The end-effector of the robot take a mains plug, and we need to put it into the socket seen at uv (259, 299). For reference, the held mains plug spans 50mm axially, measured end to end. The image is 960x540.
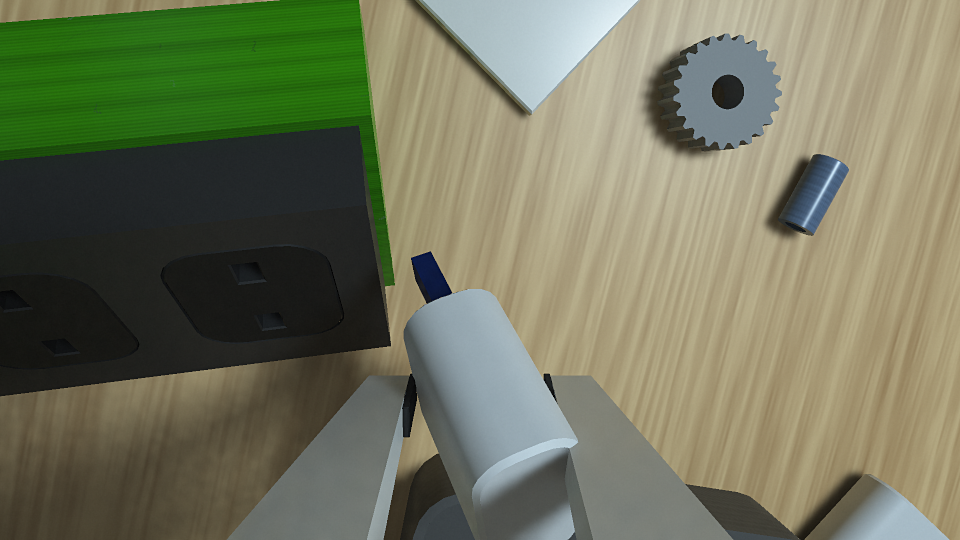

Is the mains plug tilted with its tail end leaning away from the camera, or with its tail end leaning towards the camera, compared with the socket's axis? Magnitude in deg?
towards, 16°

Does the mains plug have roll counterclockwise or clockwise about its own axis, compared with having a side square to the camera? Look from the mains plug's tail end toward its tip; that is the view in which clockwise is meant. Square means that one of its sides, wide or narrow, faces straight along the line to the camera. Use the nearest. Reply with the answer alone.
clockwise

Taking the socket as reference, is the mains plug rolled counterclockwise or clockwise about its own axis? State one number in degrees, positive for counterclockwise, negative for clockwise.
2

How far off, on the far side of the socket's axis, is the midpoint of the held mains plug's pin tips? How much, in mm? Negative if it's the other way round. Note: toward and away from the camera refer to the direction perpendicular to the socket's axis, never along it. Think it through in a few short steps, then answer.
Tip at [429, 301], socket at [259, 299]
Gap along the axis ≈ 9.8 mm
Pushed straight in, it lands at [423, 260]
Its miss has a component of 26.6 px towards the camera
Scale that way ≈ 2.35 px/mm
Offset = 26.6 / 2.35 = 11.3 mm
Answer: -11.3

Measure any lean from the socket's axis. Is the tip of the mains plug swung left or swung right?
It's swung left.

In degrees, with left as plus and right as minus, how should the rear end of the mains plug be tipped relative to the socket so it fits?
+12°

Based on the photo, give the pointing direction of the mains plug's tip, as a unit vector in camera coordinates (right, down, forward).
[-0.38, -0.65, 0.66]

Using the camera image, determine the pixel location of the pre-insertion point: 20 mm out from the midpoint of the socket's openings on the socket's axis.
[261, 386]

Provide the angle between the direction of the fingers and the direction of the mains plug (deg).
37°

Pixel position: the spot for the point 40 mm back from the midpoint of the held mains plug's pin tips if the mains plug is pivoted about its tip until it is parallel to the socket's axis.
[456, 500]

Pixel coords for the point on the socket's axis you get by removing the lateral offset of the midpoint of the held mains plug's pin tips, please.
[260, 340]
